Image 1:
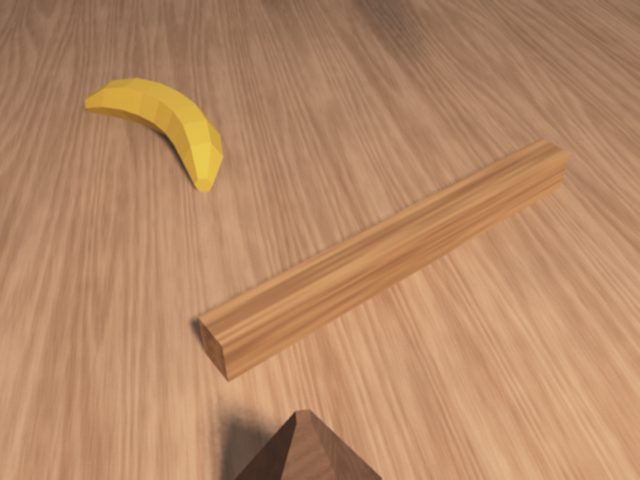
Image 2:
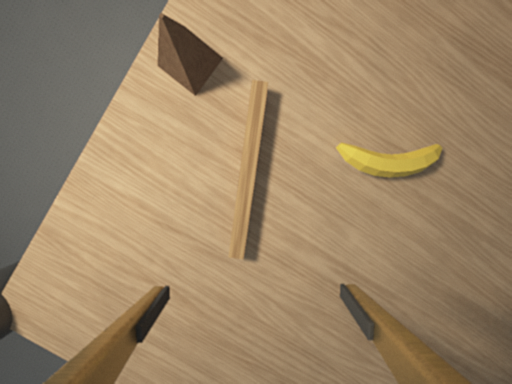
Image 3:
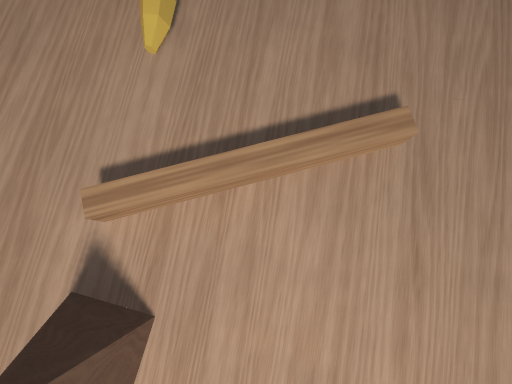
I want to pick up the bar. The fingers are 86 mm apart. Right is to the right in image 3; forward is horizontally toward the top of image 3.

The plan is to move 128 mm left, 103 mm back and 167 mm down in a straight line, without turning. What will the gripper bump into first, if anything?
The bar
